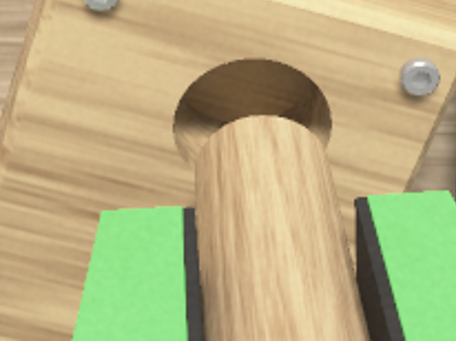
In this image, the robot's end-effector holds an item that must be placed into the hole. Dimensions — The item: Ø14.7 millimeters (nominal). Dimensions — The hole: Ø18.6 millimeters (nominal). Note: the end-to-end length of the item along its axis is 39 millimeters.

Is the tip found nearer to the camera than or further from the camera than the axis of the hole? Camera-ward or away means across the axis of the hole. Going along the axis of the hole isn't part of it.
nearer
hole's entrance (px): (252, 127)
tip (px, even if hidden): (260, 163)
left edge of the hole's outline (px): (173, 136)
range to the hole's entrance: 14.1 cm
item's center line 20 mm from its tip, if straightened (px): (279, 296)
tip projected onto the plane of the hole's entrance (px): (254, 119)
